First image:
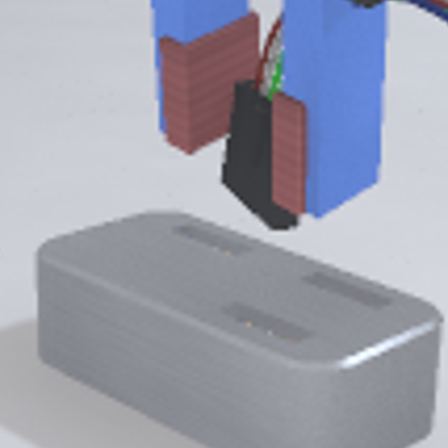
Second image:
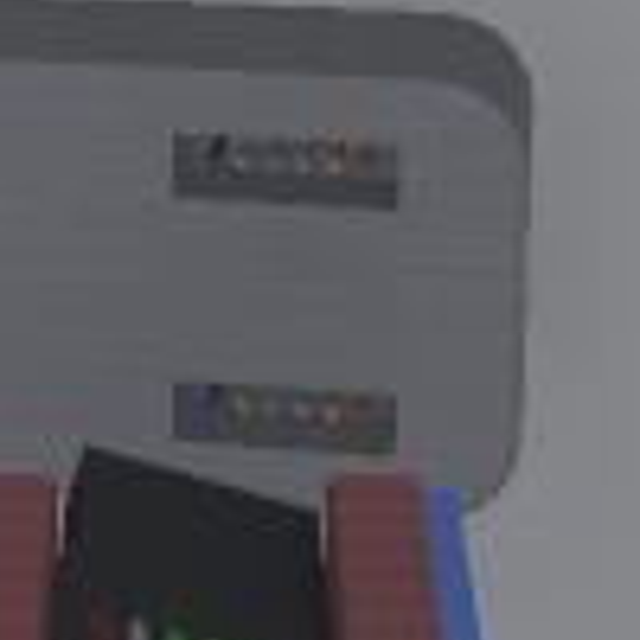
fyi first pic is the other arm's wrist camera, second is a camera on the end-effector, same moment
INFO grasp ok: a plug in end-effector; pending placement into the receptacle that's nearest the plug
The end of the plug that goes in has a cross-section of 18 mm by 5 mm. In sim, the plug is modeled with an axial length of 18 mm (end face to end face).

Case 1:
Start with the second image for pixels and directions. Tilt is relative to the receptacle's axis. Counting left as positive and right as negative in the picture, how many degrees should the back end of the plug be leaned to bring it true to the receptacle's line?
9°
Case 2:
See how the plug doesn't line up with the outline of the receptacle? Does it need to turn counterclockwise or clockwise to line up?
counterclockwise
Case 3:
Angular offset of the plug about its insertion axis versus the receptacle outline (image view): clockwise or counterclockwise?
clockwise
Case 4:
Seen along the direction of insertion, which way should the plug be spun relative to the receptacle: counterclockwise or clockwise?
It should be spun counterclockwise.
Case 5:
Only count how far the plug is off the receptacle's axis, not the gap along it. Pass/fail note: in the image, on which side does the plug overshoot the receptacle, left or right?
Left
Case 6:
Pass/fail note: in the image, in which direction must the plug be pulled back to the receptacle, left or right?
Right
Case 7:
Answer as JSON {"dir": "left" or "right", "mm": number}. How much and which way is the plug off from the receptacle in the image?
{"dir": "left", "mm": 4.7}
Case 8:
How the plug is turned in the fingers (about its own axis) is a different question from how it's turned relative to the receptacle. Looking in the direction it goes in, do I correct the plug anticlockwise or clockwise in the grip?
anticlockwise
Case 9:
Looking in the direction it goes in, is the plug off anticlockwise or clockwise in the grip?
clockwise
